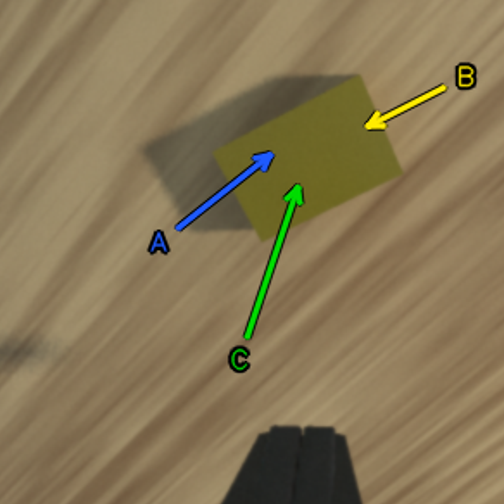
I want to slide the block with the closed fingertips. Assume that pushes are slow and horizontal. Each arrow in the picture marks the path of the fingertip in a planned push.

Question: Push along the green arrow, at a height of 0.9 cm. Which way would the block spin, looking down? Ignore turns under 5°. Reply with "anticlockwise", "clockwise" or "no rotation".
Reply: clockwise
